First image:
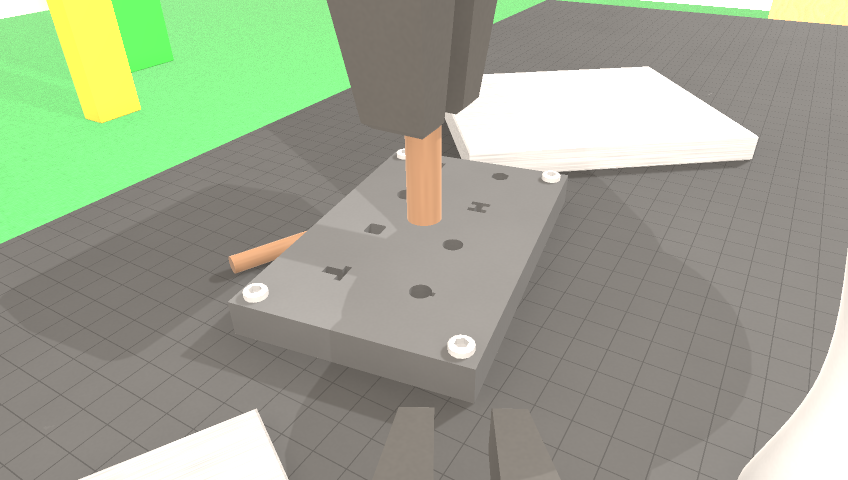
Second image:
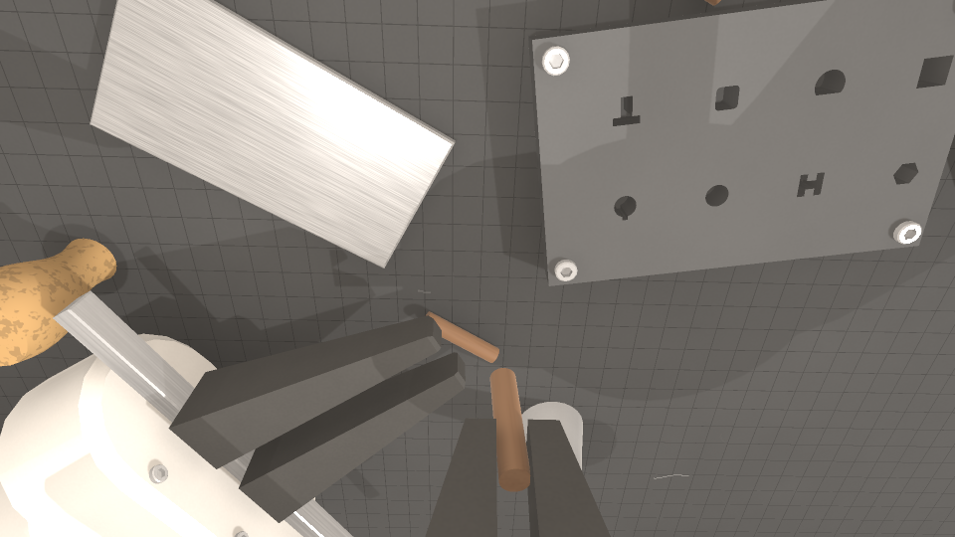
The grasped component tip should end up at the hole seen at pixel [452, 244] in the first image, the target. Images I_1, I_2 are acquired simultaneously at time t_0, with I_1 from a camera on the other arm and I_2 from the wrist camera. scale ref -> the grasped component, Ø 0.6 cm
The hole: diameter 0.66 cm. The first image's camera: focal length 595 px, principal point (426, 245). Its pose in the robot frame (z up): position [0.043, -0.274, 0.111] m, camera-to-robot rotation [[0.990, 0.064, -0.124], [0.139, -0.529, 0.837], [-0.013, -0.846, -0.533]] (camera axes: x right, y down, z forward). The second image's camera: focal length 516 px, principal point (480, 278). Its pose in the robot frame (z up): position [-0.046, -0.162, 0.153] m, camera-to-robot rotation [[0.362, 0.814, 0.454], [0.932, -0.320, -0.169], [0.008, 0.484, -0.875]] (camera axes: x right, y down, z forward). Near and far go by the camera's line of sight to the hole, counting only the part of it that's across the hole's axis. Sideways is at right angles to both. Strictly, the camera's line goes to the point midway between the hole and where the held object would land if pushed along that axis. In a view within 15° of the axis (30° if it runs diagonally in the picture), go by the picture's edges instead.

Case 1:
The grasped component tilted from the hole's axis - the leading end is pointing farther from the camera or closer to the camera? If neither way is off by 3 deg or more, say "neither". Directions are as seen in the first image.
neither

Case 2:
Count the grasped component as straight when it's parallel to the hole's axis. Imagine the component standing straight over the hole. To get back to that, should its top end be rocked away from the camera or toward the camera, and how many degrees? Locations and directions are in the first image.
Toward the camera, 2 degrees.

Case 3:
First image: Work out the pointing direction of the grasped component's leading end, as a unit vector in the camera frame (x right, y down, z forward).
[0.01, 0.86, 0.50]

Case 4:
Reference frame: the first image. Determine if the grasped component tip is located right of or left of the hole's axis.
Left

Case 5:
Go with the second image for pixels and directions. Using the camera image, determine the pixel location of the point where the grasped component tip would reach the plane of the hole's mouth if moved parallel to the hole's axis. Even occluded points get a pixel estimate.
(495, 276)

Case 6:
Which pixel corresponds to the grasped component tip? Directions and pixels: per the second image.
(502, 378)

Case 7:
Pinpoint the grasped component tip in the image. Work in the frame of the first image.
(424, 217)

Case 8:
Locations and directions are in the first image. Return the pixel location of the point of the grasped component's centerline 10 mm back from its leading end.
(423, 164)

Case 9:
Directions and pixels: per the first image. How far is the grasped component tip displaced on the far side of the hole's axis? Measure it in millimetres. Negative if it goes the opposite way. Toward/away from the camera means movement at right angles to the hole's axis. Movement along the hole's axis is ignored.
-69

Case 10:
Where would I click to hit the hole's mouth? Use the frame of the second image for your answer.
(717, 195)

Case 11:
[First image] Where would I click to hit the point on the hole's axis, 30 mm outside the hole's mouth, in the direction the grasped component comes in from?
(453, 156)

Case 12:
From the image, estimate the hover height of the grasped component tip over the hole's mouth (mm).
49 mm

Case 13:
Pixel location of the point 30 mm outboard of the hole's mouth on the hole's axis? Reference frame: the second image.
(768, 239)

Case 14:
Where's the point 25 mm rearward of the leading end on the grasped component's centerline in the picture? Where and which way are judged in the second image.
(513, 463)

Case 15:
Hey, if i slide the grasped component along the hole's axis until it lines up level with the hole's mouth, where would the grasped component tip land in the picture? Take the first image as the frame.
(427, 412)

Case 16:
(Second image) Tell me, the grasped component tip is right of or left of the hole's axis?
Left

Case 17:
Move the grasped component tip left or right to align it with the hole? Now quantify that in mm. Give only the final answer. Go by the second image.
Right, 68 mm
